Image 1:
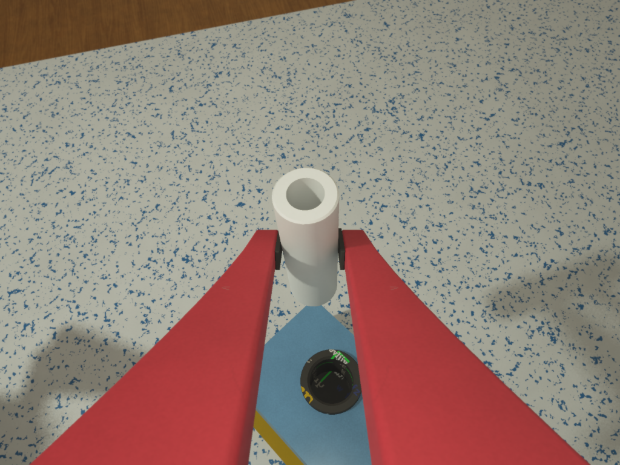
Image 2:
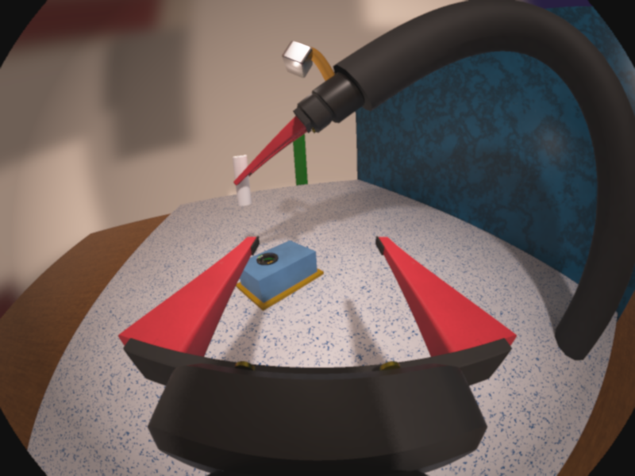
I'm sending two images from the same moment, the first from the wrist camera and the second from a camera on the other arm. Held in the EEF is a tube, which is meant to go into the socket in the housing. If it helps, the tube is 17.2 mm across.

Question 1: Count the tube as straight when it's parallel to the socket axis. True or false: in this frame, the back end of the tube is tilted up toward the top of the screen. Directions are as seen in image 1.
False
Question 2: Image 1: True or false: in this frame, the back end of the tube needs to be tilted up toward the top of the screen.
True
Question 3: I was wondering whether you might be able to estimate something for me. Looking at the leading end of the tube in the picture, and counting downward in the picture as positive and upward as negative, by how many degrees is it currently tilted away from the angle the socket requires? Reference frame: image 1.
-1.6°
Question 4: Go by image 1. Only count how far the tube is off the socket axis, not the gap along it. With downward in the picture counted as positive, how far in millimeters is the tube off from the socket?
-15.7 mm
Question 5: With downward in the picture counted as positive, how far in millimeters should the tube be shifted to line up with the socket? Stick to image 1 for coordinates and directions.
+15.7 mm
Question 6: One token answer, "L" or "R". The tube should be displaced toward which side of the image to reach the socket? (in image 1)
R
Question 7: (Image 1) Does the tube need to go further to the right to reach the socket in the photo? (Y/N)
Y
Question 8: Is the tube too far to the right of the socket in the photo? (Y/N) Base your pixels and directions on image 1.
N
